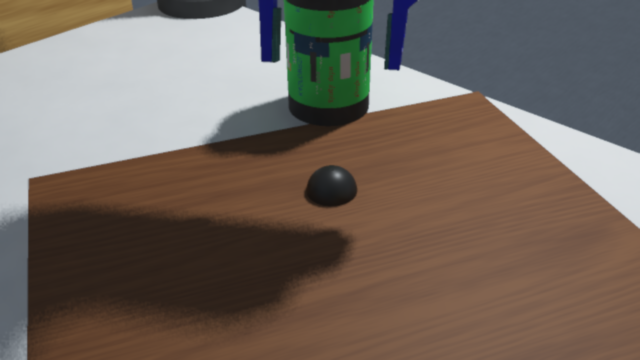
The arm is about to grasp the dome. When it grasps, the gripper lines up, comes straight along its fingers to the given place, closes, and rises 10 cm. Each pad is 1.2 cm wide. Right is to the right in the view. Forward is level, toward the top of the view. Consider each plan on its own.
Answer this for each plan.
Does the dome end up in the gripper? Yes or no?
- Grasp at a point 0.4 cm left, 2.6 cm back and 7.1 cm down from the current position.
No
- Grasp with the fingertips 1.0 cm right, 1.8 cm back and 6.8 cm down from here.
No
